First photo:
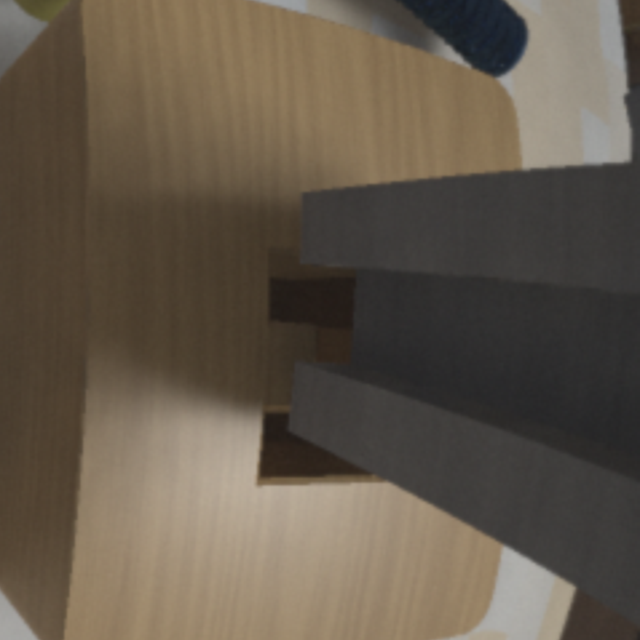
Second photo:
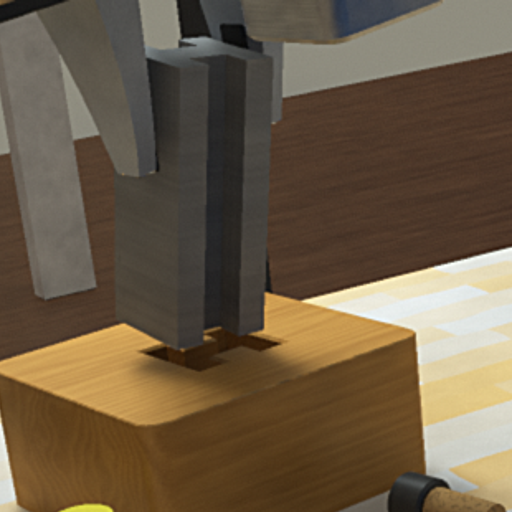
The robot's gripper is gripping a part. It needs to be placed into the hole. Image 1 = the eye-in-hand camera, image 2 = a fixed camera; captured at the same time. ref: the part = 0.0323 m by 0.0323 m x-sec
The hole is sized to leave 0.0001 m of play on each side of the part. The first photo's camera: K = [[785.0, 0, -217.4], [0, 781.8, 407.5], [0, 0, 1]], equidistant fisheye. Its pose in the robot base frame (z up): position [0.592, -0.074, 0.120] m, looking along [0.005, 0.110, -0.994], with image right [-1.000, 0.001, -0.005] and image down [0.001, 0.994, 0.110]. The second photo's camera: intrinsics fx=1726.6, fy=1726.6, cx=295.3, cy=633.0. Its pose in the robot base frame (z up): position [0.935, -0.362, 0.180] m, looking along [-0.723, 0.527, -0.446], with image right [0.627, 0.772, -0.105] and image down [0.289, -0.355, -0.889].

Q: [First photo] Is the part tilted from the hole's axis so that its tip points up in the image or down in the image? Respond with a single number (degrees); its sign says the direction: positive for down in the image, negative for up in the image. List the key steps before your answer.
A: Tip at (389, 319)
30 mm back along its center line: (530, 346)
If it were straight, that would be at (551, 325)
The difference has a component of 23.4 px down in the image
At about 9.15 px/mm, that's 23.4 / 9.15 = 2.6 mm
Its back end leans asin(2.6 / 30) = 5° that way, so its tip points up in the image
So: -5
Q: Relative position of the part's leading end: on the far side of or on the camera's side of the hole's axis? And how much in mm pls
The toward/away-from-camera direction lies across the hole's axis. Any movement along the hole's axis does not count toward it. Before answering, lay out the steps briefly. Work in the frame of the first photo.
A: The first photo: tip at (389, 319), hole at (351, 370)
The second photo: tip at (189, 324), hole at (212, 346)
Let g be the gap along the axis, d the offset away from the first photo's camera, and s the offset downward in the first photo
s ≈ -7.9 mm
In the first photo it looks 5.3 mm out along the axis: 0.66 g + 0.75 d + 0.03 s = 5.3
In the second photo it looks 7.4 mm out along the axis: 0.96 g + 0.24 d + 0.16 s = 7.4
Solving: g = 9.2 mm, d = -0.7 mm
So: Camera's side, 0.7 mm
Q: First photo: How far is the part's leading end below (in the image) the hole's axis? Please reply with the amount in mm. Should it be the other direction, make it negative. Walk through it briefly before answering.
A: Tip at (389, 319), hole at (351, 370)
Gap along the axis ≈ 9.2 mm
Pushed straight in, it lands at (350, 318)
Its miss has a component of 52.4 px up in the image
Scale that way ≈ 6.66 px/mm
Offset = 52.4 / 6.66 = 7.9 mm
So: -7.9
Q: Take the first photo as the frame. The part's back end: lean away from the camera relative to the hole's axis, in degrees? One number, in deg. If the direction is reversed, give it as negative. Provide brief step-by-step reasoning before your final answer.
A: If it were straight, the part would be seen about 44° from end-on
It's seen about 36° from end-on
Its back end leans 44 - 36 = 8° towards the camera, so its tip points away from the camera
So: -8
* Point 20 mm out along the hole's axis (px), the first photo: (441, 381)
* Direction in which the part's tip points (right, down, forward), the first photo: [0.14, -0.19, 0.97]
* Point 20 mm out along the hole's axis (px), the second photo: (204, 283)
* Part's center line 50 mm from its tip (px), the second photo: (191, 159)
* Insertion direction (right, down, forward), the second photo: [0.10, 0.89, 0.45]
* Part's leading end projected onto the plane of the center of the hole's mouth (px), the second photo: (193, 353)
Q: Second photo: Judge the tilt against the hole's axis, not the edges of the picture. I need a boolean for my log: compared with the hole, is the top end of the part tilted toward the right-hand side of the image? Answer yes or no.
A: yes
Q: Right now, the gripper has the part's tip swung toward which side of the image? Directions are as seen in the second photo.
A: Left
